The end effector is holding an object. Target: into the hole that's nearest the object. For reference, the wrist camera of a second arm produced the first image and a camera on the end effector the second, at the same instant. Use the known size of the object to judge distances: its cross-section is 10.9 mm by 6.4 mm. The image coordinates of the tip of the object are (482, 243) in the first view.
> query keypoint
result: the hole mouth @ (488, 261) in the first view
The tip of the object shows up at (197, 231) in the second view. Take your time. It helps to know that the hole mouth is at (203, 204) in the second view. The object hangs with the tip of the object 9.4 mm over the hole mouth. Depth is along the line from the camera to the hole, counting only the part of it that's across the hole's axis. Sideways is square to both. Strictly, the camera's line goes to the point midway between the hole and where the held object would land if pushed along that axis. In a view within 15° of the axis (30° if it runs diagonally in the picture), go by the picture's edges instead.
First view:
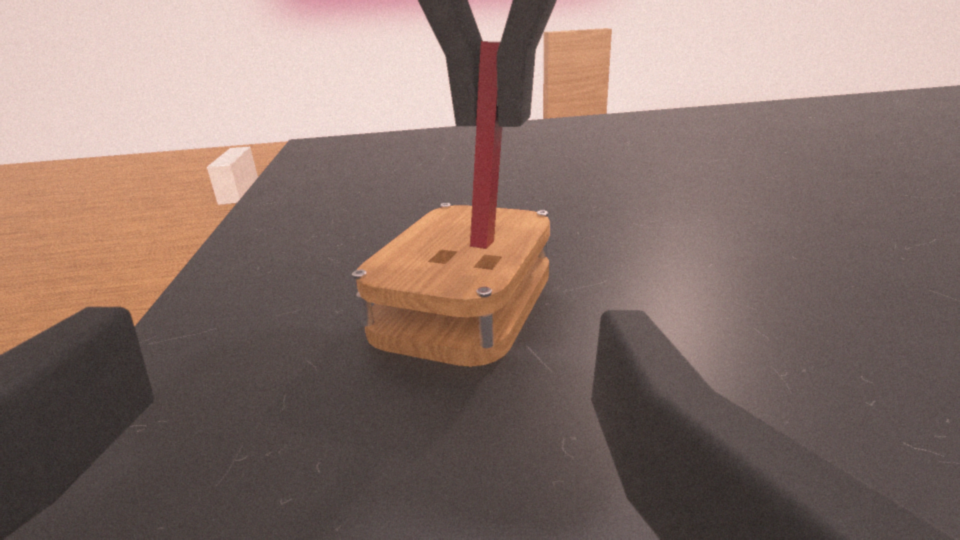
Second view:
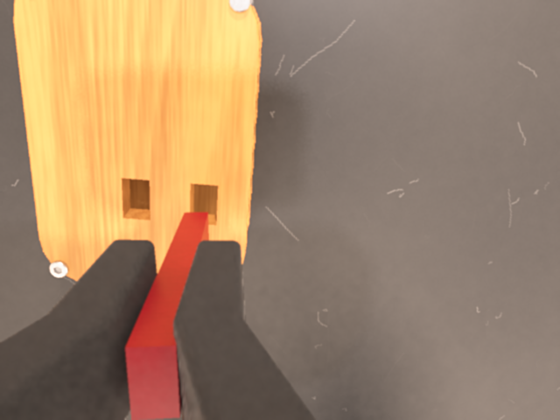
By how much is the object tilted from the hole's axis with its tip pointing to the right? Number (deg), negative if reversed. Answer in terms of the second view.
-1
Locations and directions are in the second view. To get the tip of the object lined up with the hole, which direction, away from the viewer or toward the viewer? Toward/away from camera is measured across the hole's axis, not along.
toward
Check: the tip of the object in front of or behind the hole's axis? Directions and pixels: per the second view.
behind
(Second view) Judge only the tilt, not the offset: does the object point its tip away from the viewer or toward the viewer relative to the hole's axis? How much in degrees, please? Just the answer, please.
away, 9°
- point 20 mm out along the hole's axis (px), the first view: (485, 213)
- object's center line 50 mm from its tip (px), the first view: (491, 103)
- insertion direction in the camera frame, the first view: [0.05, 0.89, 0.45]
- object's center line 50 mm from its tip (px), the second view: (172, 316)
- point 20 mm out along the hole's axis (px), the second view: (192, 234)
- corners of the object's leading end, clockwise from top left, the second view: (184, 212), (208, 212), (209, 250), (186, 250)
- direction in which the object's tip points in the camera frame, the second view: [-0.09, -0.25, 0.96]
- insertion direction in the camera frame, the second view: [-0.01, -0.38, 0.93]
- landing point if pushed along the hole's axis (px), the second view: (201, 217)
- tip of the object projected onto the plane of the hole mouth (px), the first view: (483, 266)
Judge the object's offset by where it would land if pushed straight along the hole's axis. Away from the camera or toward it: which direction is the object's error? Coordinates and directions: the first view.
Toward the camera.
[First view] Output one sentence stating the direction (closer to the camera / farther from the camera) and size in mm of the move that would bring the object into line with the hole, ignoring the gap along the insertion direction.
Move it 3.8 mm farther from the camera.
